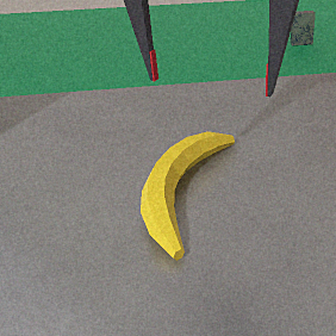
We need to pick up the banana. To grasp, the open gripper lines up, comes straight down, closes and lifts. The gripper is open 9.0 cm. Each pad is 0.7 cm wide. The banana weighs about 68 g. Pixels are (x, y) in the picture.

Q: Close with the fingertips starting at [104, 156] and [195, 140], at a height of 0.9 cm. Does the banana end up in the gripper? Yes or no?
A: No
